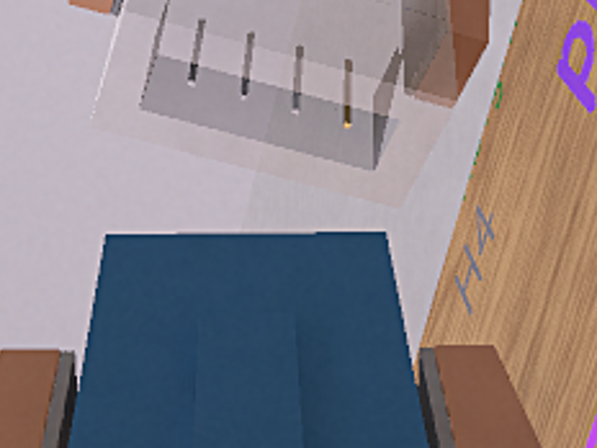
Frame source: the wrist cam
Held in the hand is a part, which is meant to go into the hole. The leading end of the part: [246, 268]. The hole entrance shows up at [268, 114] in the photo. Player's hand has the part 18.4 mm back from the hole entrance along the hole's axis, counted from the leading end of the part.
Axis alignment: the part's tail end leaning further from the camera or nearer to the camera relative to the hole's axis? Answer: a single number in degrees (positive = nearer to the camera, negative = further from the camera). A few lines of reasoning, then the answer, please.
If it were straight, the part would be seen about 53° from end-on
It's seen about 37° from end-on
Its tail end leans 53 - 37 = 16° nearer to the camera, so its leading end points further from the camera
Answer: 16

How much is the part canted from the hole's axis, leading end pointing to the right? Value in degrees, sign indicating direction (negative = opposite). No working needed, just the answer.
-4

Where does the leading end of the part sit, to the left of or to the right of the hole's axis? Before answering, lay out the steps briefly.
Leading end at [246, 268], hole at [268, 114]
Gap along the axis ≈ 18.4 mm
Pushed straight in, it lands at [260, 127]
Its miss has a component of 6.7 px to the left
Scale that way ≈ 9.11 px/mm
Offset = 6.7 / 9.11 = 0.7 mm
Answer: left

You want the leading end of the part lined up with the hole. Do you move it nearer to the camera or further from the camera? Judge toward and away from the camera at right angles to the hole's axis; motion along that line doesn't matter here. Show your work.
Leading end at [246, 268], hole at [268, 114]
Gap along the axis ≈ 18.4 mm
Pushed straight in, it lands at [260, 127]
Its miss has a component of 13.8 px further from the camera
Scale that way ≈ 6.44 px/mm
Offset = 13.8 / 6.44 = 2.1 mm
Answer: nearer

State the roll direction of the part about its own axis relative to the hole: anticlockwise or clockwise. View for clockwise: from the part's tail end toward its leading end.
anticlockwise

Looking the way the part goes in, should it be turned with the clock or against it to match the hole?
With it

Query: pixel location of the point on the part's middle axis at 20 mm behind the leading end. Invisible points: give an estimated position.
[247, 426]

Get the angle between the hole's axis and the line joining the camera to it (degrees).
46°
